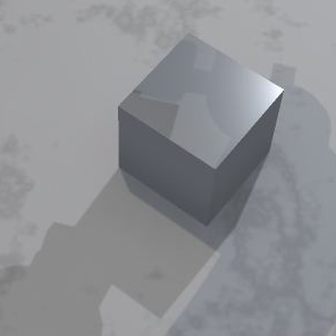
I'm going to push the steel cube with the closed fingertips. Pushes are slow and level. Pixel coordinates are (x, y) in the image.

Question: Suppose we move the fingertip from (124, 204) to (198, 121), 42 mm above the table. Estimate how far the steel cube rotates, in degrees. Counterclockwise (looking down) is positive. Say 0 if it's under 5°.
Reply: 0
